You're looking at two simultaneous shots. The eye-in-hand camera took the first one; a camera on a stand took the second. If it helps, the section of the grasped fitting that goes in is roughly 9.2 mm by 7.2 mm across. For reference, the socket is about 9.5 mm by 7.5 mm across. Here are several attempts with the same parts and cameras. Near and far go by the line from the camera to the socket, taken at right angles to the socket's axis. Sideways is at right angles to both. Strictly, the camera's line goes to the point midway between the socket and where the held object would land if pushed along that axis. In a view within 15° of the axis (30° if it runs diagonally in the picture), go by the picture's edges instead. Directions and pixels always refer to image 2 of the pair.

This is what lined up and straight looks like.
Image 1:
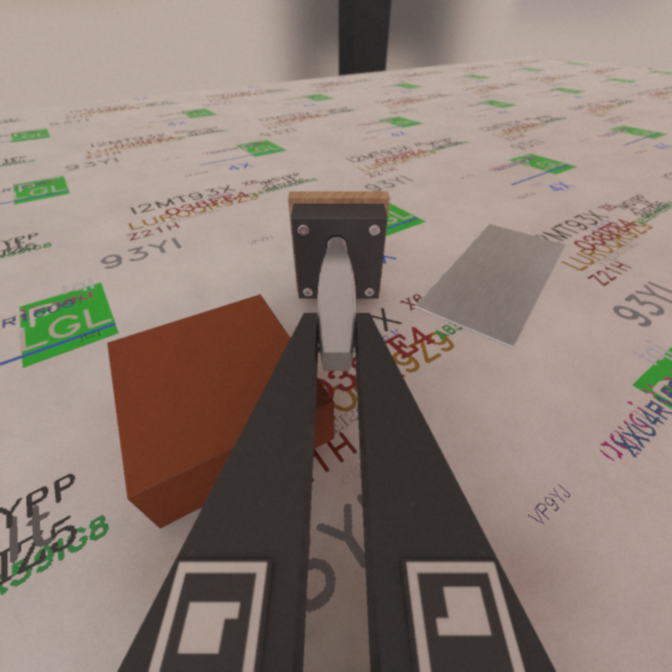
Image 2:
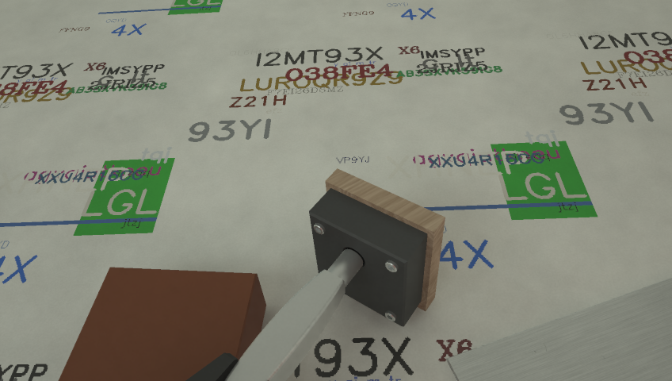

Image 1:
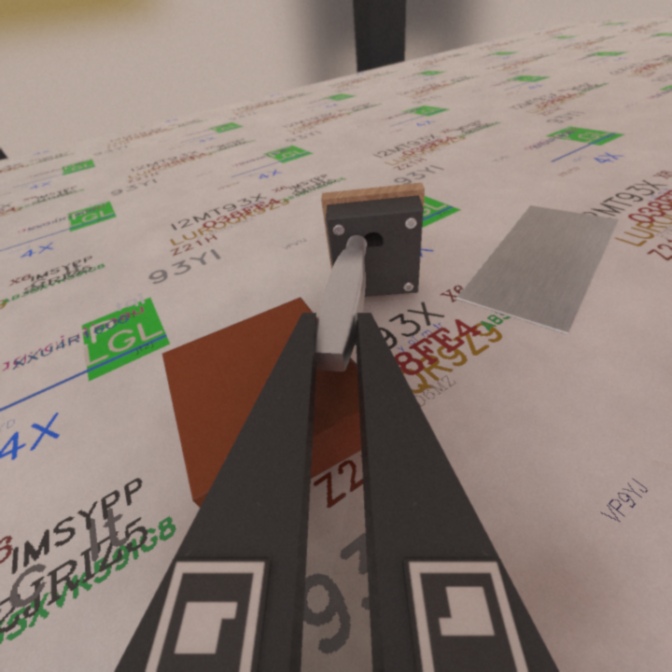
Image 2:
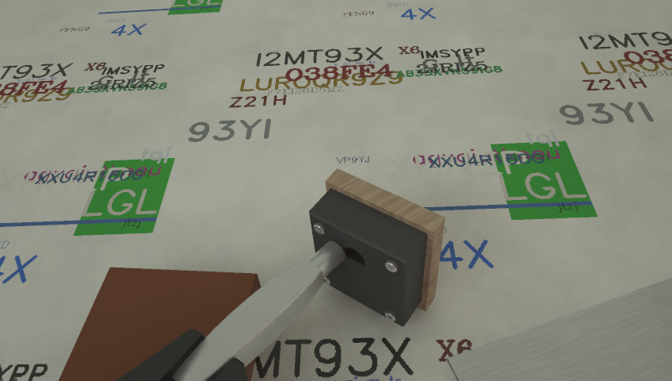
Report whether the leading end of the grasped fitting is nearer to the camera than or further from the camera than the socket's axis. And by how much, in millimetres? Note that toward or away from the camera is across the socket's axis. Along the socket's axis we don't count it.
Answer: Further, 3 mm
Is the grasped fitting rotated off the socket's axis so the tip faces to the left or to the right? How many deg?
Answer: Right, 7 degrees
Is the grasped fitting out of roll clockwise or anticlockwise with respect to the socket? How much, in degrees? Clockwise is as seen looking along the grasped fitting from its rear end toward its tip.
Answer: 0 degrees
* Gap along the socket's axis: 1 mm

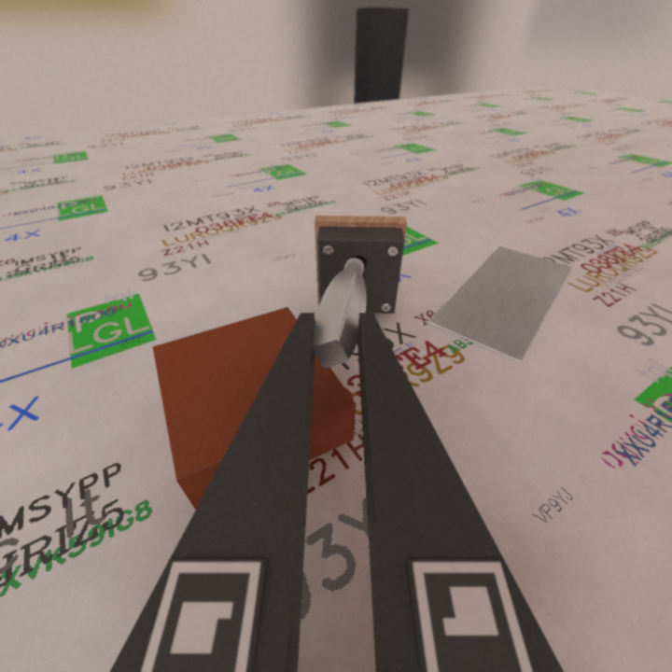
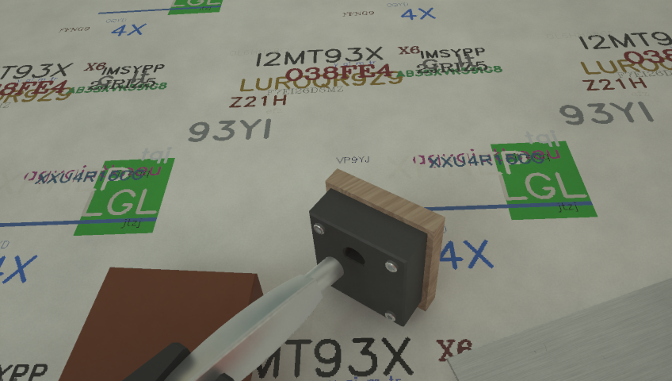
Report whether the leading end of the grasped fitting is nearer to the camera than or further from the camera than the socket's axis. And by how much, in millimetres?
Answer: Nearer, 3 mm
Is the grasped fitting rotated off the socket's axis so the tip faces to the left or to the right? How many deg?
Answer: Right, 9 degrees
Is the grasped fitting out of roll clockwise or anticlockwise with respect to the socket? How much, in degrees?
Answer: Anticlockwise, 26 degrees
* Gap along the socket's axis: 10 mm

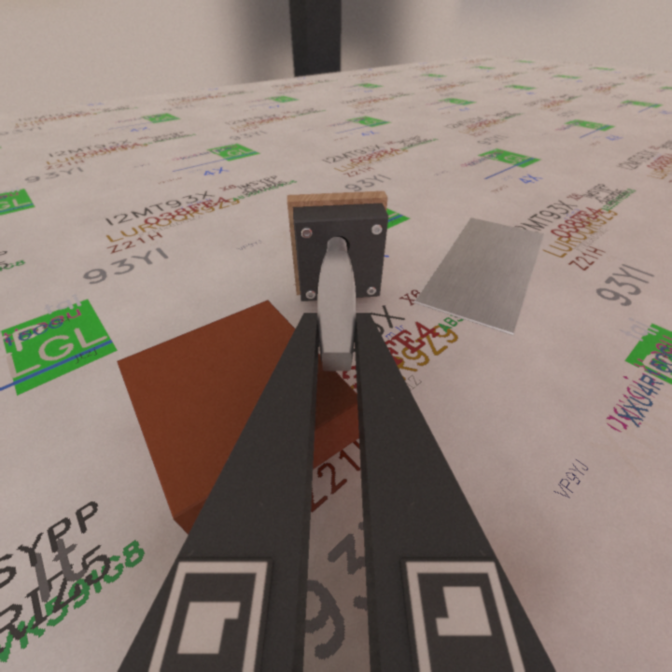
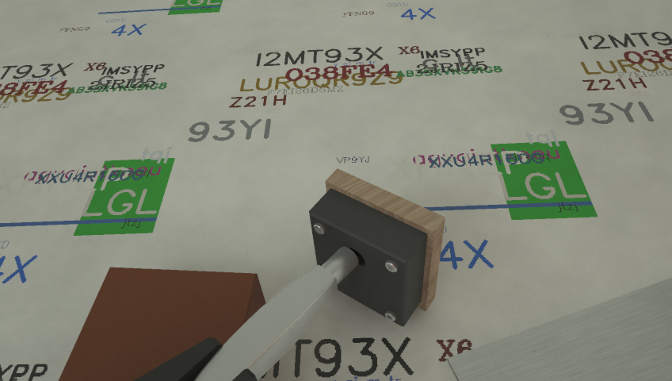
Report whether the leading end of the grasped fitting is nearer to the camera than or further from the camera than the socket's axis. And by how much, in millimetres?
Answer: 0 mm
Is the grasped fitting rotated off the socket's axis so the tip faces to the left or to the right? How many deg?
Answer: Right, 6 degrees
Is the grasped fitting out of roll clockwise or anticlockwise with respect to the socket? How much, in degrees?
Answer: 0 degrees
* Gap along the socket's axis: 1 mm
